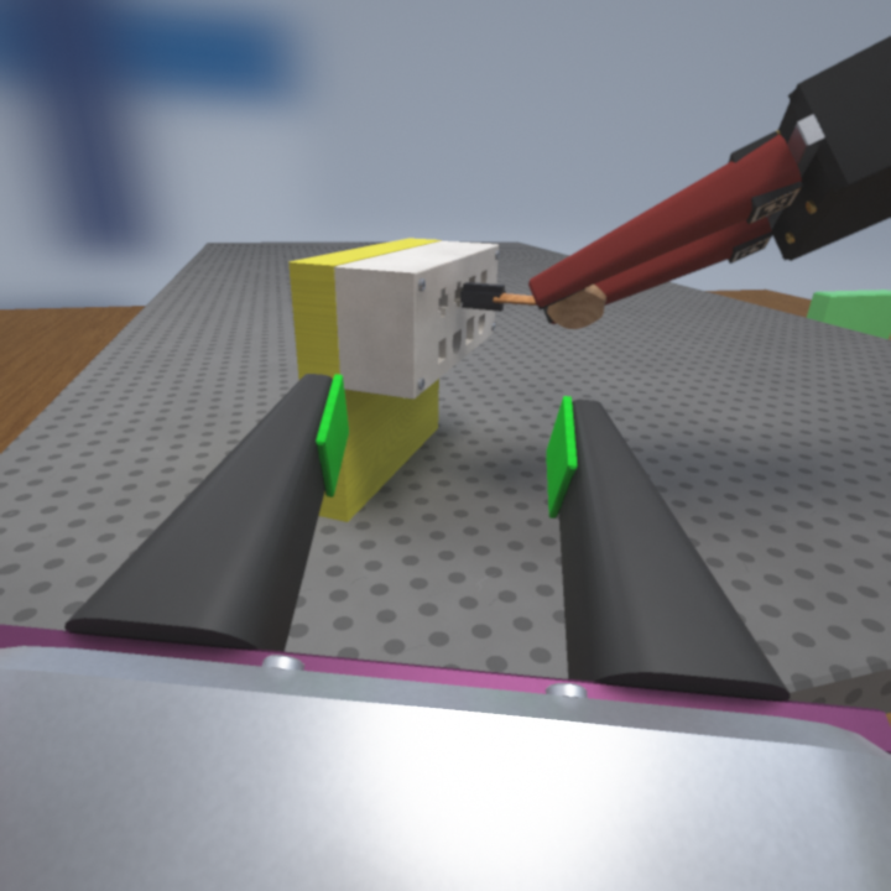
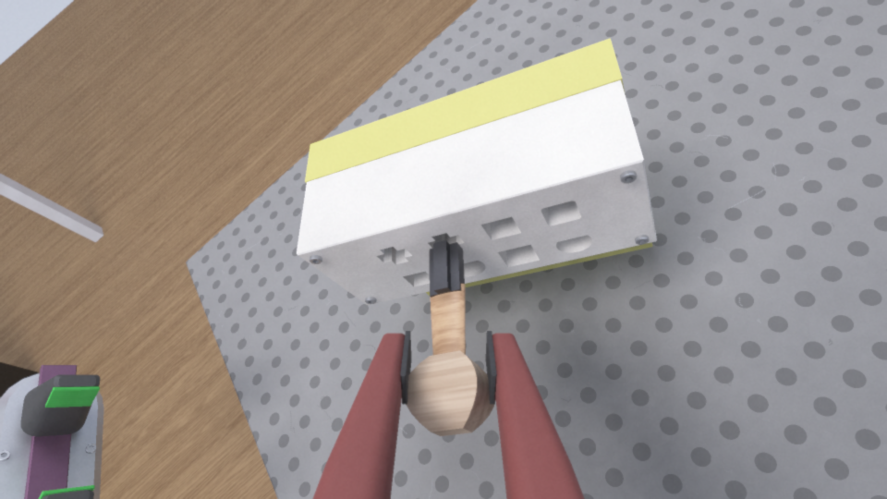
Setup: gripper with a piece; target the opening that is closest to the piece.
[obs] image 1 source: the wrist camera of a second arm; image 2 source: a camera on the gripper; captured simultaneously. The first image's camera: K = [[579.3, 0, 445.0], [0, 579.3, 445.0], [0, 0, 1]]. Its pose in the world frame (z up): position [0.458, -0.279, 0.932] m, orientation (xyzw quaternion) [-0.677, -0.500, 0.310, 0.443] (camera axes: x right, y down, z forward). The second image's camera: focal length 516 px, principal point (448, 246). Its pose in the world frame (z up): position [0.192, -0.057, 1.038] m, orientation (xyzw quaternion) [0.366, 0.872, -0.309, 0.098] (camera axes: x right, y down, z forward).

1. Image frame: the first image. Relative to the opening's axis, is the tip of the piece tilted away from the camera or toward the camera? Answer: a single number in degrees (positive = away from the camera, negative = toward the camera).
0
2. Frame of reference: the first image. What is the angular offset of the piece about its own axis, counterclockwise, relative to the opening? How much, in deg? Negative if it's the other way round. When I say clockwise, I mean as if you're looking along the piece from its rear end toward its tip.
0
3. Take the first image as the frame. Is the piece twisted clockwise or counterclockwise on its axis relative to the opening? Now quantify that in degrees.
0°
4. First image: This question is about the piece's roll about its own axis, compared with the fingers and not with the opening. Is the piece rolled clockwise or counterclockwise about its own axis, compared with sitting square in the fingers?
Counterclockwise
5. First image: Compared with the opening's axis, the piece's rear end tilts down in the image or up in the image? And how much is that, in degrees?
0°
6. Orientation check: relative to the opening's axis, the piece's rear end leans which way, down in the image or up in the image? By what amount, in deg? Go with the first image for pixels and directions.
0°
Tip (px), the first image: (463, 295)
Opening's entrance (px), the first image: (458, 294)
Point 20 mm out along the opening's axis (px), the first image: (497, 298)
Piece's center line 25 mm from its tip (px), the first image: (512, 299)
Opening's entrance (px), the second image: (445, 242)
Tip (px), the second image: (446, 248)
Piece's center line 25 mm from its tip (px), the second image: (447, 307)
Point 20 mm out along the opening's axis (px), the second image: (447, 288)
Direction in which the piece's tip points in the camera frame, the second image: [-0.03, -0.85, 0.52]
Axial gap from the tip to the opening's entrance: 2.7 mm
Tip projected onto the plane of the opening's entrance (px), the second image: (445, 242)
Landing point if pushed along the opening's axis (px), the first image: (458, 294)
